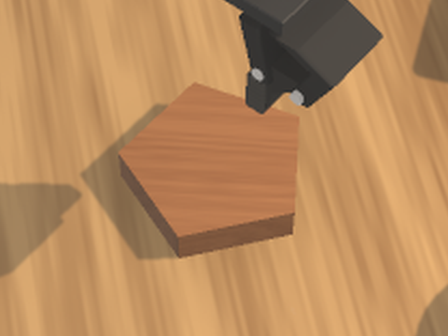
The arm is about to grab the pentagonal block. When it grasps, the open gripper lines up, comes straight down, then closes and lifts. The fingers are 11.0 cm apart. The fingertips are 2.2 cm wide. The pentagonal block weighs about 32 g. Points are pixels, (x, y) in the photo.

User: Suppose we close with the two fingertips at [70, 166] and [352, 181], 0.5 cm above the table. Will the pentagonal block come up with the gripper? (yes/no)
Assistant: yes
